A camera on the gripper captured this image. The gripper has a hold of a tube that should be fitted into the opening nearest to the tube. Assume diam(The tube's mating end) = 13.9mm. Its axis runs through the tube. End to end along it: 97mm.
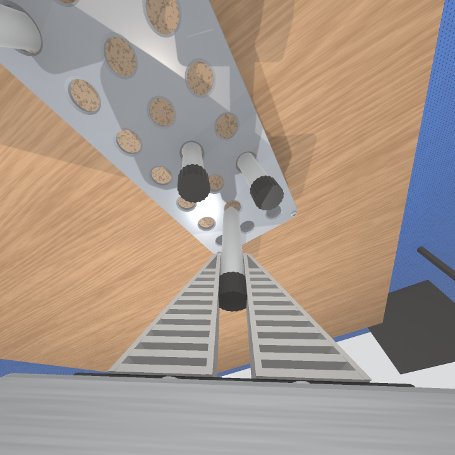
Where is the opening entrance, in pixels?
[233, 208]

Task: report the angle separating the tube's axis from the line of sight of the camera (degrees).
29°

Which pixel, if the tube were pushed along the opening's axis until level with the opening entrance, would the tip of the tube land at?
[230, 206]

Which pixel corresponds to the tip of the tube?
[231, 208]

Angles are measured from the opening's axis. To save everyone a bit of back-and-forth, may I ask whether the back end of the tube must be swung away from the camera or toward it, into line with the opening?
Away

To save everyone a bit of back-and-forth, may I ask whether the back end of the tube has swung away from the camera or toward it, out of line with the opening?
Toward

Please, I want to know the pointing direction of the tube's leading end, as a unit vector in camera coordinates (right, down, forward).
[0.04, -0.58, 0.82]

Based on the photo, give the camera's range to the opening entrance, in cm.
17.5 cm

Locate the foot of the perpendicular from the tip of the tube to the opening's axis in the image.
[233, 210]

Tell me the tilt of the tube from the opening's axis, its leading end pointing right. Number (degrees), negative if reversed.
8

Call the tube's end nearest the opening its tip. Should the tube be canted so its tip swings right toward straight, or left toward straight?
Left

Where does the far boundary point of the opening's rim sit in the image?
[235, 214]

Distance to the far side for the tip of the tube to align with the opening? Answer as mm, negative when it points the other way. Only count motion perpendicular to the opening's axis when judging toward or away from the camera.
3
